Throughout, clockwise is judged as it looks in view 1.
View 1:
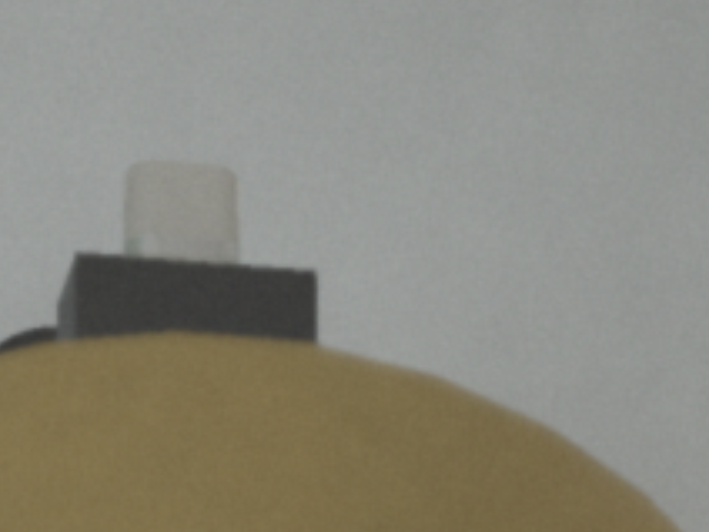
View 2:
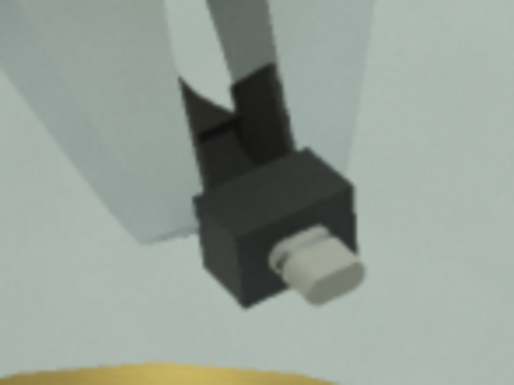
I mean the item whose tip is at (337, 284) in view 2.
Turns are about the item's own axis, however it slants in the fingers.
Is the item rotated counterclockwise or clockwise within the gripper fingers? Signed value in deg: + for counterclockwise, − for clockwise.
-11.9
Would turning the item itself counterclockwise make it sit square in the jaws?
Yes
